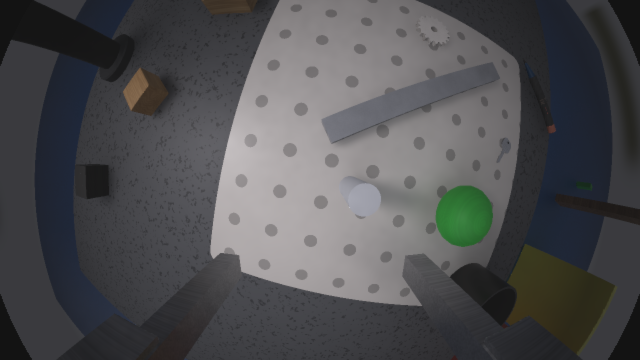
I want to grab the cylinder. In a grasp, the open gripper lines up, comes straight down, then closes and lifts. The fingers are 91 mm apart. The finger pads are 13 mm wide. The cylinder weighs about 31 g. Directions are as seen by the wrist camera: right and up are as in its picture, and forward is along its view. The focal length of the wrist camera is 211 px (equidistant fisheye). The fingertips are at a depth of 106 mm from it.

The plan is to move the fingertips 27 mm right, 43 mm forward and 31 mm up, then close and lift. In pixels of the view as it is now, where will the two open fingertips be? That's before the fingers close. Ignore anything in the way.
[295, 202] and [416, 201]

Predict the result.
It's held firmly, and lifts cleanly.
